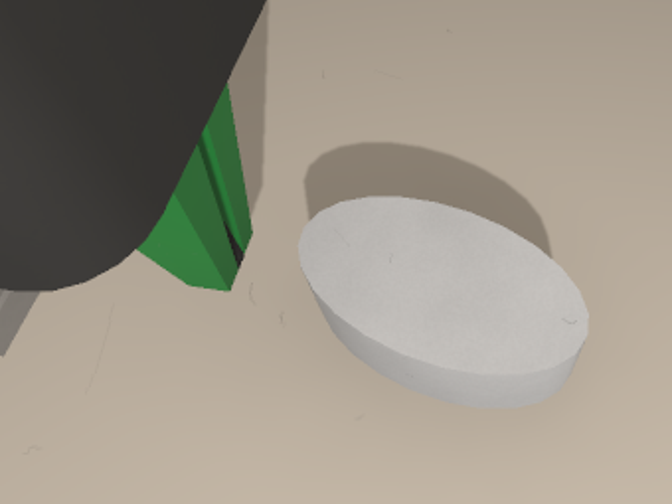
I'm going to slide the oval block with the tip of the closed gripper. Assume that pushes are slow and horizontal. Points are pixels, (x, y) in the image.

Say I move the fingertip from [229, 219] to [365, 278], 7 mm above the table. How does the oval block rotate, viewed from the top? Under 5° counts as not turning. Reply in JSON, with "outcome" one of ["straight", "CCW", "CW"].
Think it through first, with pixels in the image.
In the image, it goes mostly right.
The center of mass is at [440, 302]. Projected to the push's height, it's at [441, 311].
The push's line passes through the center of mass.
Pushing right, through the center of mass, slides it with almost no turn.
Answer: {"outcome": "straight"}
